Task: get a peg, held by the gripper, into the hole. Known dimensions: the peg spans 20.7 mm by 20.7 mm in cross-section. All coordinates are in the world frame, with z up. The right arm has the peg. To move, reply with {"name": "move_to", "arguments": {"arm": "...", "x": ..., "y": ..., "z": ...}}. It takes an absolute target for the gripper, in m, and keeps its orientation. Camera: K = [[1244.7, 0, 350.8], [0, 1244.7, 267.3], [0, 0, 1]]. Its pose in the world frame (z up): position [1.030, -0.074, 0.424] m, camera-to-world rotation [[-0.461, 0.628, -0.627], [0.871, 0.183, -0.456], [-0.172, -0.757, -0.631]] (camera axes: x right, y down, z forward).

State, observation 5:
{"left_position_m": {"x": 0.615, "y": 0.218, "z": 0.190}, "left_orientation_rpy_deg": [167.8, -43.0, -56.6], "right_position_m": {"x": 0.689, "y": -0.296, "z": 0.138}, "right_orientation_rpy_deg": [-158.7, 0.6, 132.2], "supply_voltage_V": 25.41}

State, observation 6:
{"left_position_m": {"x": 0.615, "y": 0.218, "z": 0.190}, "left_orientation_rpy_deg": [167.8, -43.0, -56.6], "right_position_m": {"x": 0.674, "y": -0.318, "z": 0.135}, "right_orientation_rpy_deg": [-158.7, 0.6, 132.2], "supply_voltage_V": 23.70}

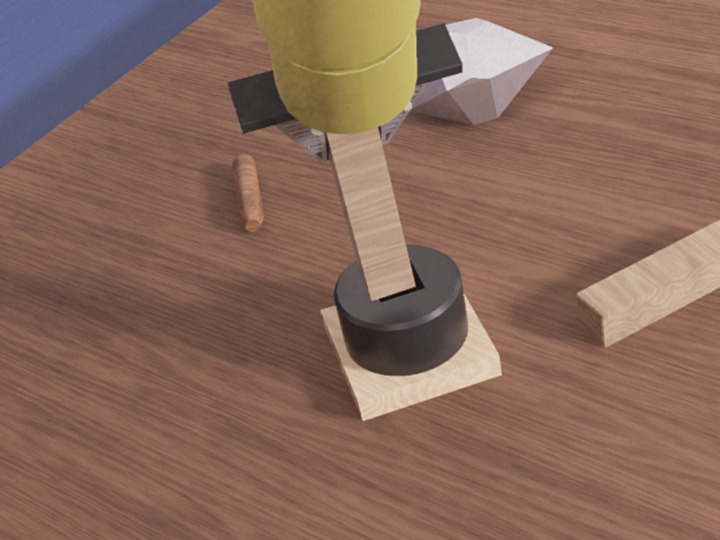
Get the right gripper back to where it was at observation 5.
{"name": "move_to", "arguments": {"arm": "right", "x": 0.689, "y": -0.296, "z": 0.138}}

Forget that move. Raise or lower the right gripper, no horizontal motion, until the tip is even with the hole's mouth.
{"name": "move_to", "arguments": {"arm": "right", "x": 0.674, "y": -0.318, "z": 0.120}}

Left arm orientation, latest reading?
[167.8, -43.0, -56.6]

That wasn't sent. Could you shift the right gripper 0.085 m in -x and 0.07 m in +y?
{"name": "move_to", "arguments": {"arm": "right", "x": 0.589, "y": -0.248, "z": 0.135}}
